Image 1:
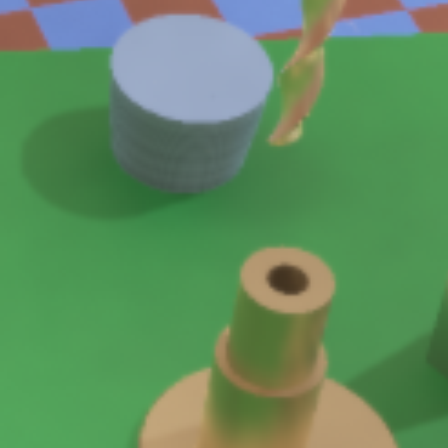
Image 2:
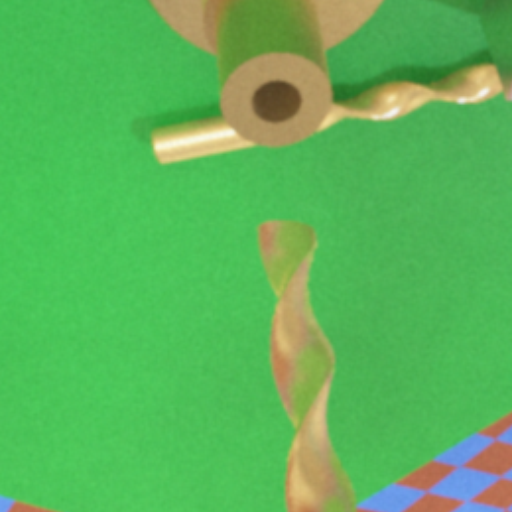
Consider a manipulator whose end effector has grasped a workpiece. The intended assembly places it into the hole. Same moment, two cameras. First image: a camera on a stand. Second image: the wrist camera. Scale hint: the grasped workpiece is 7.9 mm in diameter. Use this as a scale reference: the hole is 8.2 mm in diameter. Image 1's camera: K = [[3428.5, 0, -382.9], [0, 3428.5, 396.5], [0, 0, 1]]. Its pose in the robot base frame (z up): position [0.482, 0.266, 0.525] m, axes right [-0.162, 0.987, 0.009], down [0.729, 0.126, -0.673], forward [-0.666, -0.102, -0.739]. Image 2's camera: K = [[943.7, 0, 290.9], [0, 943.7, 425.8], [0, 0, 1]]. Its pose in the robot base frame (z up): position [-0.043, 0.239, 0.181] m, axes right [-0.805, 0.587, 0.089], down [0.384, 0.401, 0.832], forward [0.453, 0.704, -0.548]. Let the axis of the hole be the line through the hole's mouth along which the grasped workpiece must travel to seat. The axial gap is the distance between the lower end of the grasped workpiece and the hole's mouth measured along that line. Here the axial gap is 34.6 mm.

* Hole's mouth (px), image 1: (287, 279)
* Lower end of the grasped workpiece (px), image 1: (285, 136)
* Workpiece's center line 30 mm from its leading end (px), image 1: (317, 16)
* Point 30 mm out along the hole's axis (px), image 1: (312, 166)
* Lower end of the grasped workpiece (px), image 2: (286, 229)
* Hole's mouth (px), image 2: (276, 101)
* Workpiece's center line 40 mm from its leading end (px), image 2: (320, 493)
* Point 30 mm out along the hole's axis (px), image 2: (293, 237)
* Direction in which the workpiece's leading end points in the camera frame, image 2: [-0.10, -0.85, 0.52]
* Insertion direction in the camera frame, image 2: [-0.09, -0.83, 0.55]
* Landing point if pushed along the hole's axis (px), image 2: (267, 69)
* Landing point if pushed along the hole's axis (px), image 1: (258, 267)
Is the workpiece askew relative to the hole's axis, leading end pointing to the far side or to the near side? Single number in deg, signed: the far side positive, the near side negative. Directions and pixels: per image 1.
+1
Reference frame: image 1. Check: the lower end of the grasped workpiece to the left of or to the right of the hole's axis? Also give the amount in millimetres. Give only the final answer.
Left, 6 mm
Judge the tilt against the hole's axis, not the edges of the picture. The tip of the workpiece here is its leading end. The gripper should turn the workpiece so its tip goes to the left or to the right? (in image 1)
So the tip goes to the right.
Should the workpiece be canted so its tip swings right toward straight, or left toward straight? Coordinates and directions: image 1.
Right
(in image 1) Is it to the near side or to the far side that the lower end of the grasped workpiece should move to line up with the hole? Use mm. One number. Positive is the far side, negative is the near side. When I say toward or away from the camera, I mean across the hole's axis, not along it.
-2
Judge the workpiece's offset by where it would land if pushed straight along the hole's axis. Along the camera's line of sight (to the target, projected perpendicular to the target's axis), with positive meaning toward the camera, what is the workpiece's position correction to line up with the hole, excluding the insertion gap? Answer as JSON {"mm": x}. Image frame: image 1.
{"mm": 2}
